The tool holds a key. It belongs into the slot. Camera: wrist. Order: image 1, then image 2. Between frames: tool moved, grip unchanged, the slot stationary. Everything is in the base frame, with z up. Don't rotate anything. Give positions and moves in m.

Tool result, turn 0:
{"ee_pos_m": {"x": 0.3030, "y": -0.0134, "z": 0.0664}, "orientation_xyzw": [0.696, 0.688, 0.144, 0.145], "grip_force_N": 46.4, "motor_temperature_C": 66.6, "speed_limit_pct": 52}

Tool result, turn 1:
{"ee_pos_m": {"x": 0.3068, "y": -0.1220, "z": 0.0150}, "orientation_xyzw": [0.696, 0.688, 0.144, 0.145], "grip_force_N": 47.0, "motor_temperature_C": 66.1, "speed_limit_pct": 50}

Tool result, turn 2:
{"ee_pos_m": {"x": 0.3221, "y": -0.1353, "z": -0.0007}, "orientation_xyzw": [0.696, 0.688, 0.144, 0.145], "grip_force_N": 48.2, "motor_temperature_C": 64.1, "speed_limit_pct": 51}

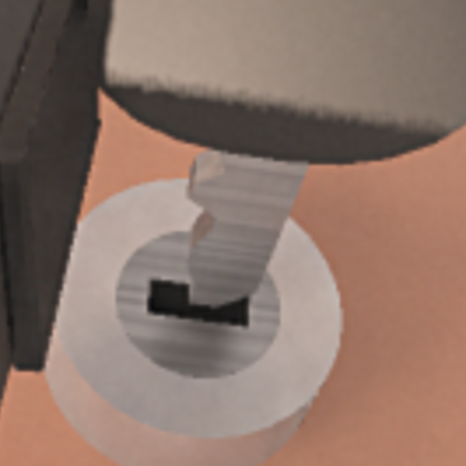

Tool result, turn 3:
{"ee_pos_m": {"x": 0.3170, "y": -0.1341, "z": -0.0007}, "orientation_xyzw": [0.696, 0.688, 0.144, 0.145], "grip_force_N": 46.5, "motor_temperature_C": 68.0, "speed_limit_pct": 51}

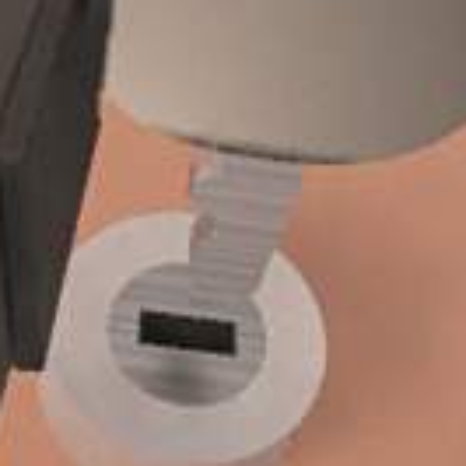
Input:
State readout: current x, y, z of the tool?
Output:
{"x": 0.3170, "y": -0.1341, "z": -0.0007}
